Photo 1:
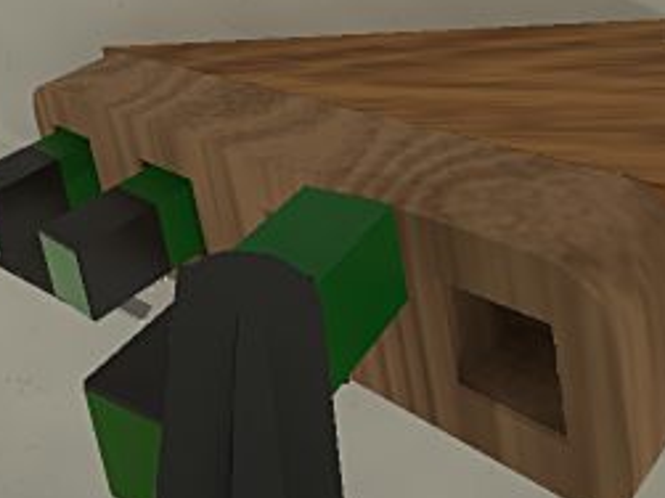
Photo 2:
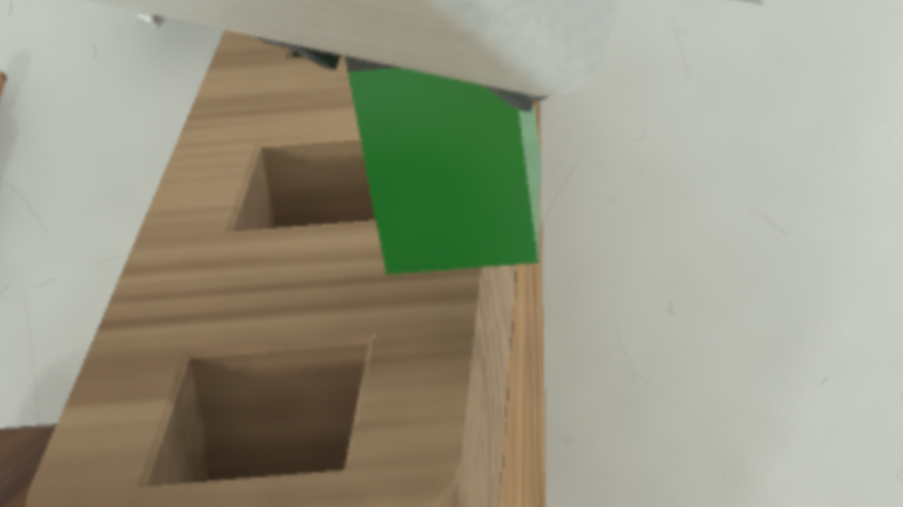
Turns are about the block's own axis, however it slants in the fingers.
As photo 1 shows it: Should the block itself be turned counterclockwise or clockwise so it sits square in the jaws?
clockwise
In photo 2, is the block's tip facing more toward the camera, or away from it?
away
